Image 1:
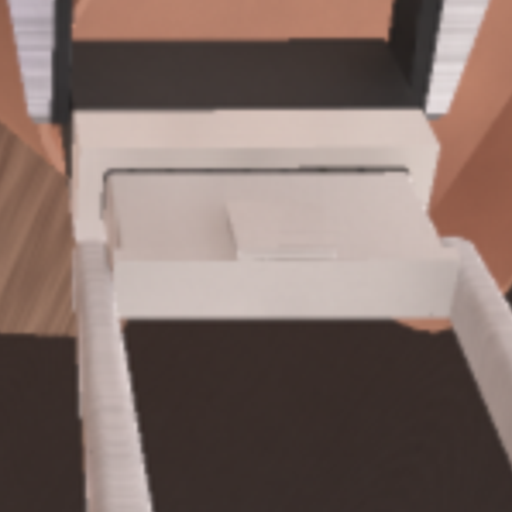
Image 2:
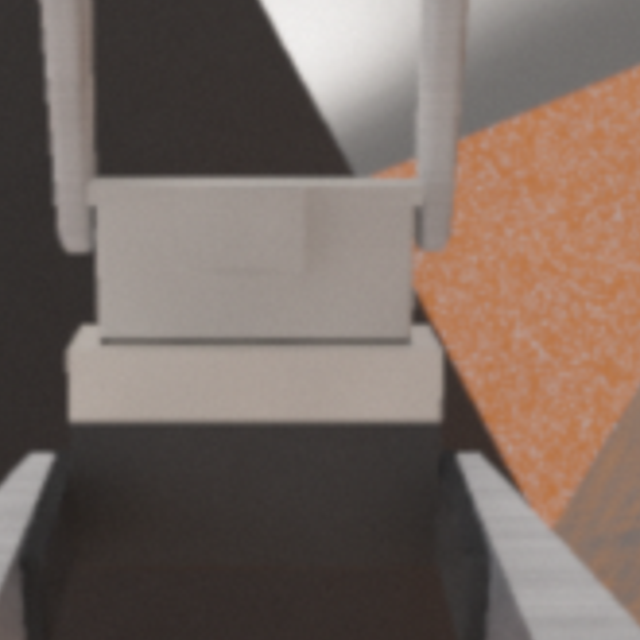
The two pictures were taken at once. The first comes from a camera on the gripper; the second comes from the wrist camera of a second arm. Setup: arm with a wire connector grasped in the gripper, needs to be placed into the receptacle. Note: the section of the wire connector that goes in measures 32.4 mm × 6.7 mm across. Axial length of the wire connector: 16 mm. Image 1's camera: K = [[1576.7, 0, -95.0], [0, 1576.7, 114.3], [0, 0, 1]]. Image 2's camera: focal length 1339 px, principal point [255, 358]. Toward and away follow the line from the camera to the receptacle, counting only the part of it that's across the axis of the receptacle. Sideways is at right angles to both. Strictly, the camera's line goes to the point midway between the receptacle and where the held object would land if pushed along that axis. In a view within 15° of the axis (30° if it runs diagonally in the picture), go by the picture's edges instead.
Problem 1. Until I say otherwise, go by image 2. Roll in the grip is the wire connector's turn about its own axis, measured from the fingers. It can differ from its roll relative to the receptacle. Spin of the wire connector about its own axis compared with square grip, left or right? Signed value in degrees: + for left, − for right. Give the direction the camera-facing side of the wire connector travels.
0
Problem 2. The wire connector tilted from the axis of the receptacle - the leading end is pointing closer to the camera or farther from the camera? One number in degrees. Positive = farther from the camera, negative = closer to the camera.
0
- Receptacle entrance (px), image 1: [253, 194]
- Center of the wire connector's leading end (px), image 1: [254, 197]
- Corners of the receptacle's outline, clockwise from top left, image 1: [103, 168], [411, 166], [400, 220], [100, 222]
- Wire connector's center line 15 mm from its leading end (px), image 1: [281, 283]
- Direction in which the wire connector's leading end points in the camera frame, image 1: [0.01, -0.53, 0.85]
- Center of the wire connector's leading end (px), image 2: [255, 332]
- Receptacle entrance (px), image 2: [255, 337]
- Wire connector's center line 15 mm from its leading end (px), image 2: [255, 190]
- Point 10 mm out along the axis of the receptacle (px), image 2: [255, 243]
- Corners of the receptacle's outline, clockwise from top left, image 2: [104, 330], [406, 330], [413, 344], [96, 344]
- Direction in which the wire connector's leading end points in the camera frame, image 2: [0.00, 0.97, 0.23]
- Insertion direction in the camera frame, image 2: [0.00, 0.97, 0.23]
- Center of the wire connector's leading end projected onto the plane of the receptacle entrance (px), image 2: [255, 337]
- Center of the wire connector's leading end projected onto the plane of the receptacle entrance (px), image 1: [253, 194]
